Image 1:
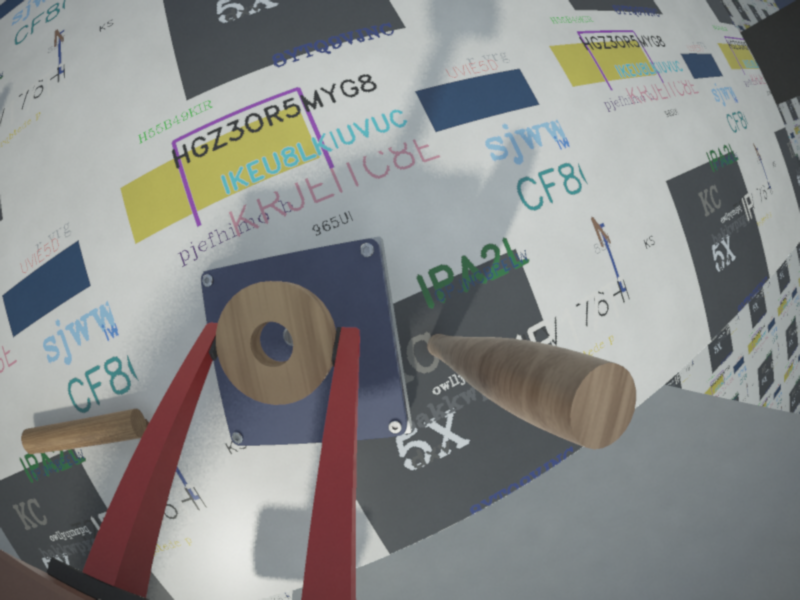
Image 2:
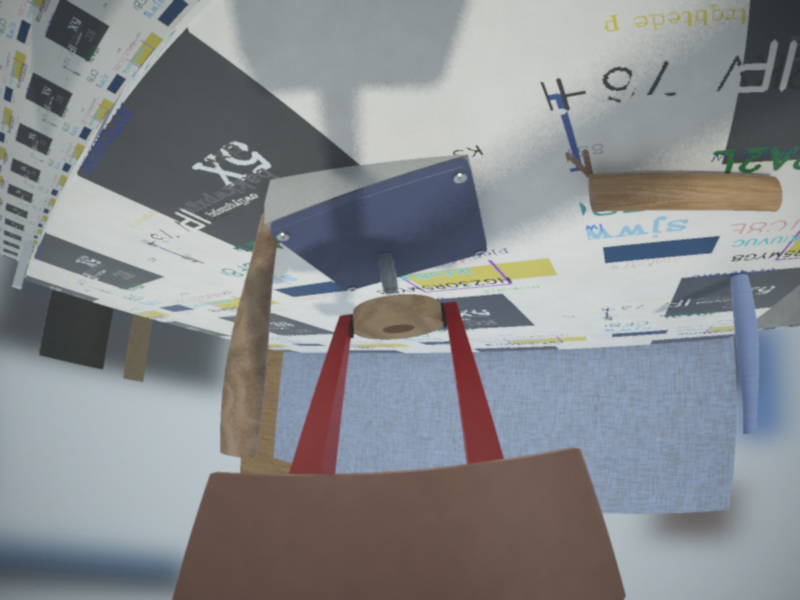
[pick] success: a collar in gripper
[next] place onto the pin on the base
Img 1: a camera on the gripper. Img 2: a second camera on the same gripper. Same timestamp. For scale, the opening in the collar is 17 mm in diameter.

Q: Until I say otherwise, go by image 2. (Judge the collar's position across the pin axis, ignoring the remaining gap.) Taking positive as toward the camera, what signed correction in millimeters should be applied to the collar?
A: -1 mm
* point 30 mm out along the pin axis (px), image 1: (261, 346)
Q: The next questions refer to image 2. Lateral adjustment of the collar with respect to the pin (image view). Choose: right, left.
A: Left
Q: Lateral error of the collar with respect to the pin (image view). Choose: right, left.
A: Right
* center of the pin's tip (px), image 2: (391, 292)
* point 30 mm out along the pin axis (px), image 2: (401, 346)
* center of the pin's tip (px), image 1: (291, 336)
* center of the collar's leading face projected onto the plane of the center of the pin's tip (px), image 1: (289, 337)
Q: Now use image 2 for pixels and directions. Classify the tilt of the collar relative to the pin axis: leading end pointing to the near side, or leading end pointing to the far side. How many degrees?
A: 0 degrees
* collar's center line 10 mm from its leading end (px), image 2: (398, 327)
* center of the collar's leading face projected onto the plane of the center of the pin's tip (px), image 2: (393, 291)
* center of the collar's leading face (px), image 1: (279, 340)
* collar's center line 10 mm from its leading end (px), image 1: (272, 344)
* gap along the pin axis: 10 mm
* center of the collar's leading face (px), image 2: (396, 309)
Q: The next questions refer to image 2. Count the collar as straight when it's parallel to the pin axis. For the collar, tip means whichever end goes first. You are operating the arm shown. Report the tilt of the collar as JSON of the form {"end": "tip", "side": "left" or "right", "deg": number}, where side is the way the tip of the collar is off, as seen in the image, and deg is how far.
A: {"end": "tip", "side": "right", "deg": 5}
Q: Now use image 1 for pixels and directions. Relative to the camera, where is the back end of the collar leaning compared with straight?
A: Toward the camera
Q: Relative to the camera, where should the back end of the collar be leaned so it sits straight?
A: Away from the camera
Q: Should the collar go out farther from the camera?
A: No
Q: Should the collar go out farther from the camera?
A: No
